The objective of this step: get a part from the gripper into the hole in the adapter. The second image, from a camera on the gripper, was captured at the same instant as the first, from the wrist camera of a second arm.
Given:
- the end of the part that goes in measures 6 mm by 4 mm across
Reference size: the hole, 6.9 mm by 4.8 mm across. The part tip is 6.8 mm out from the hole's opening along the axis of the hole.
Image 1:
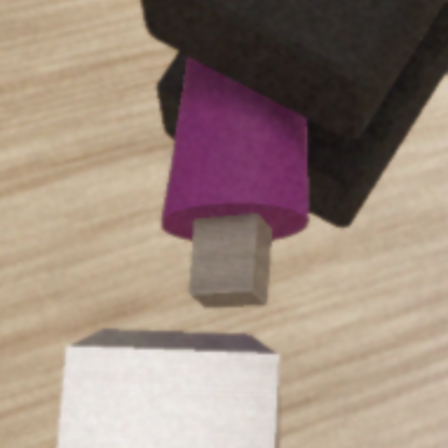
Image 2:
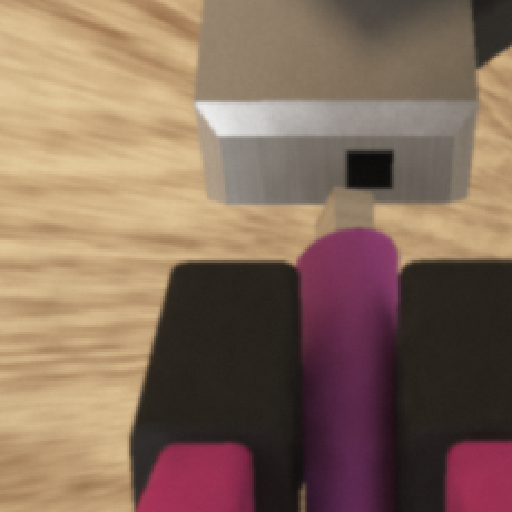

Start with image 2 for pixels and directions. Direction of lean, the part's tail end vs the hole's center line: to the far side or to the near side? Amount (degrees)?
near side, 0.8°
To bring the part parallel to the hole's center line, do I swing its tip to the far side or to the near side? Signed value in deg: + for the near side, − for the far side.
0.8
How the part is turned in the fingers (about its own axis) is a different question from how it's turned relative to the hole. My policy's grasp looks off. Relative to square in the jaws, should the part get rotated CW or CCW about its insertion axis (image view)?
CCW
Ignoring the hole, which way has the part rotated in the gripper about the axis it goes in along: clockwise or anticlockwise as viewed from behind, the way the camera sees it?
clockwise
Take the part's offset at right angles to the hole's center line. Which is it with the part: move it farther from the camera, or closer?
Move it farther from the camera, 3 mm.
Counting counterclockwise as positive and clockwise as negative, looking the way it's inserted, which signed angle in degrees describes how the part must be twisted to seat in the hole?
18.3°
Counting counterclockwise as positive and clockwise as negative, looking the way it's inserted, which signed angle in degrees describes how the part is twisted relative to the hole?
-18.3°
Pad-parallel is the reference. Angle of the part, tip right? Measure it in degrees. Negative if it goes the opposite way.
-1.2
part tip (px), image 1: [228, 300]
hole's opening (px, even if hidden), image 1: [185, 362]
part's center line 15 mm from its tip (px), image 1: [239, 144]
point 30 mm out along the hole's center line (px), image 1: [206, 48]
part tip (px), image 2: [343, 206]
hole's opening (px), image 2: [369, 170]
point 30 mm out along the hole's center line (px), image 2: [374, 442]
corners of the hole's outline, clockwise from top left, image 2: [346, 149], [393, 149], [392, 189], [346, 189]
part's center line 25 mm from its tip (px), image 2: [349, 443]
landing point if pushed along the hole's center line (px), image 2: [343, 151]
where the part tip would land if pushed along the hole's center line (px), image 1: [223, 373]
